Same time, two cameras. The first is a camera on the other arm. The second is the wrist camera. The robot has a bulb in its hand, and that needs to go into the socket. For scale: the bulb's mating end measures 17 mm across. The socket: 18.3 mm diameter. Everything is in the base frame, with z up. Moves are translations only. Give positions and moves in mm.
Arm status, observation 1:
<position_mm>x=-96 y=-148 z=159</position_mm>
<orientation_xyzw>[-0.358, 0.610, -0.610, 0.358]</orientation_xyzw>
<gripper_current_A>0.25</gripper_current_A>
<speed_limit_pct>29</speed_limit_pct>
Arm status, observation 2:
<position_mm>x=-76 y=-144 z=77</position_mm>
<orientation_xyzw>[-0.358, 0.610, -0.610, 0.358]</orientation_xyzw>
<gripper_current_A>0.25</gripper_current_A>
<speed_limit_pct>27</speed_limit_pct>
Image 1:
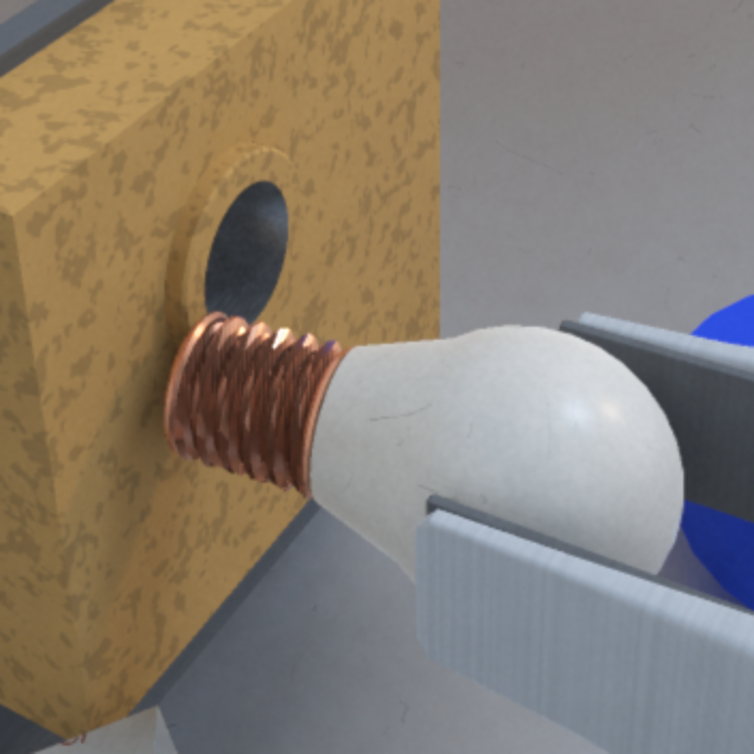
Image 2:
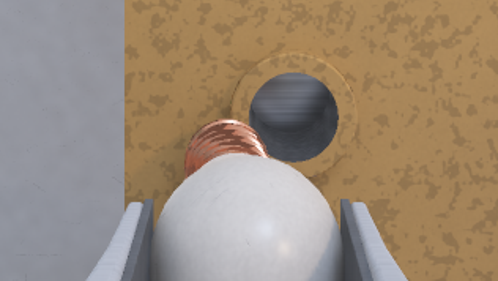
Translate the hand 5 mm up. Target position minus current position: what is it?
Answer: x=0 y=0 z=5

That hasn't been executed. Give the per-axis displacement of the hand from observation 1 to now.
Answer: x=20 y=4 z=-82

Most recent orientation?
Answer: [-0.358, 0.610, -0.610, 0.358]
